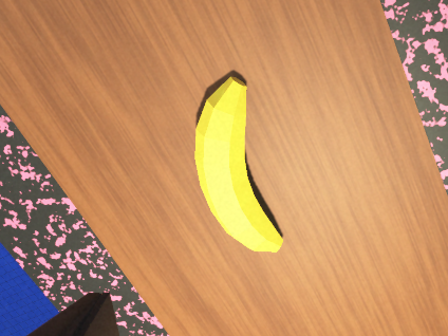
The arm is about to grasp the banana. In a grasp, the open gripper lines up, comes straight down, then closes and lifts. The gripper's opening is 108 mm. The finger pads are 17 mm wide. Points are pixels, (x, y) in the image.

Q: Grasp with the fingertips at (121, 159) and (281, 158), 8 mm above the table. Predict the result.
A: It's held firmly, and lifts cleanly.
